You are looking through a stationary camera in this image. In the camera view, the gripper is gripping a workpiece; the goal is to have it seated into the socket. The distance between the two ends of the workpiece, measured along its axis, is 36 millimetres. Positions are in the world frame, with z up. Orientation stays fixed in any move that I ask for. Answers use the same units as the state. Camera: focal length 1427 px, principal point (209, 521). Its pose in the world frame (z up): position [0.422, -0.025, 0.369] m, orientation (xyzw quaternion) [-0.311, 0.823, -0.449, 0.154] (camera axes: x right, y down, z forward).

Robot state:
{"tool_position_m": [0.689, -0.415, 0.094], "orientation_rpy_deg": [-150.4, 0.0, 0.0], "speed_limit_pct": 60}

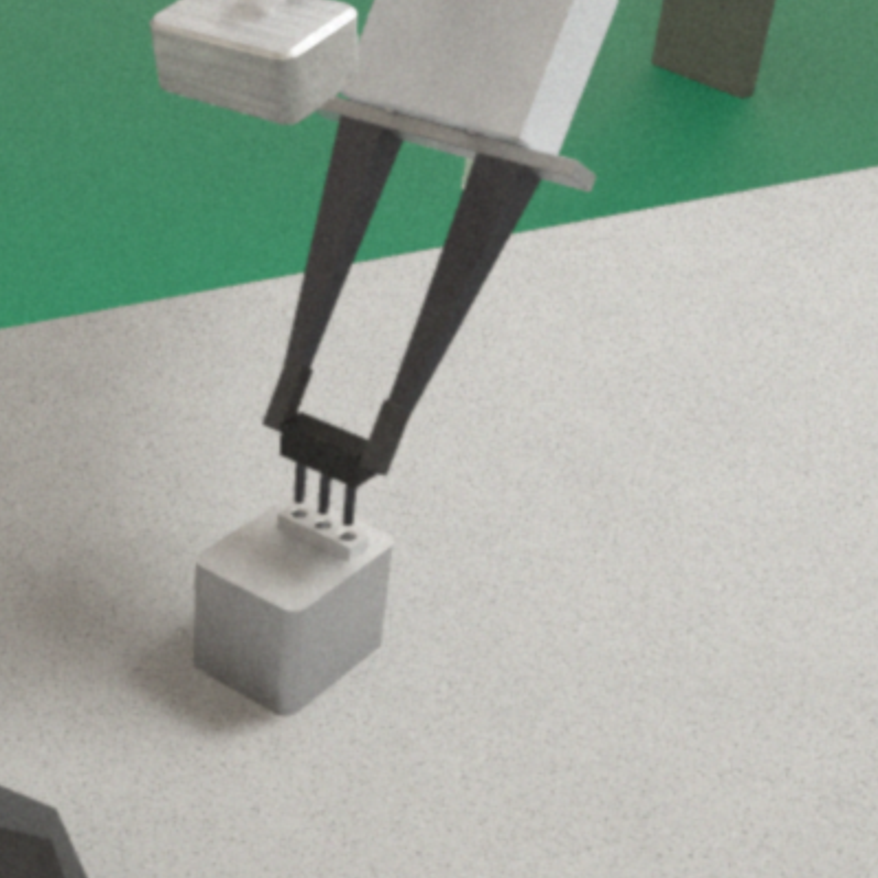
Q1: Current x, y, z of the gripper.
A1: [0.689, -0.415, 0.094]
